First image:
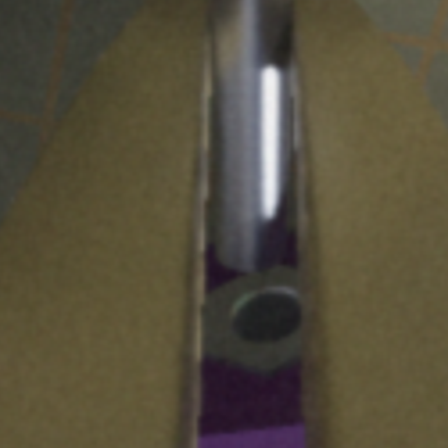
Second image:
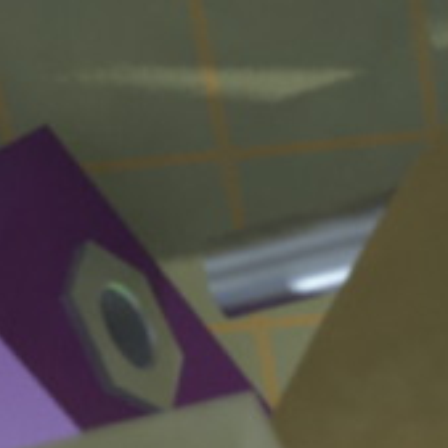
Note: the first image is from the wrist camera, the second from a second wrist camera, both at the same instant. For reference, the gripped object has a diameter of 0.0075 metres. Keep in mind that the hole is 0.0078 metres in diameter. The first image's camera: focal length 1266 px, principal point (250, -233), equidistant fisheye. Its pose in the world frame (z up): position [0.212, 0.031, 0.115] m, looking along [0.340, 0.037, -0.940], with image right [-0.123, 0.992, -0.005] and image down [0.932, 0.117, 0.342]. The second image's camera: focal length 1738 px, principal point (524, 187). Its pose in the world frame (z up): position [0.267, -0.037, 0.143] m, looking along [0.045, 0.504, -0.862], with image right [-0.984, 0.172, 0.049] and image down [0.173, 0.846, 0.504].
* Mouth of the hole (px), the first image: (268, 314)
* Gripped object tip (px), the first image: (250, 247)
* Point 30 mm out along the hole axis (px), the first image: (208, 93)
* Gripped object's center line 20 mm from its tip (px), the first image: (250, 97)
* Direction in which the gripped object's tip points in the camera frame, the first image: [0.00, 0.92, 0.39]
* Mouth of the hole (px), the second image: (129, 326)
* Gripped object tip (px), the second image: (221, 277)
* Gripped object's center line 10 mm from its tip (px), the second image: (329, 249)
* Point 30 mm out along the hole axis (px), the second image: (425, 180)
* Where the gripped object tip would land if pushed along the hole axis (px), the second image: (130, 322)
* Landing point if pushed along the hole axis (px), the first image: (268, 310)
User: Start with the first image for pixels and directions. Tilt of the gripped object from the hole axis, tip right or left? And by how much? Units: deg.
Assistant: 11° left
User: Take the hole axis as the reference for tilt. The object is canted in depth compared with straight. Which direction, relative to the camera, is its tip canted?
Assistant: Away from the camera
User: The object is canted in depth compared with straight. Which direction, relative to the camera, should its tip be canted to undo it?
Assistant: Toward the camera
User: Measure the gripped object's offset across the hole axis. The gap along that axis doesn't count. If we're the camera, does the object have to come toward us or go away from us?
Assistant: toward us
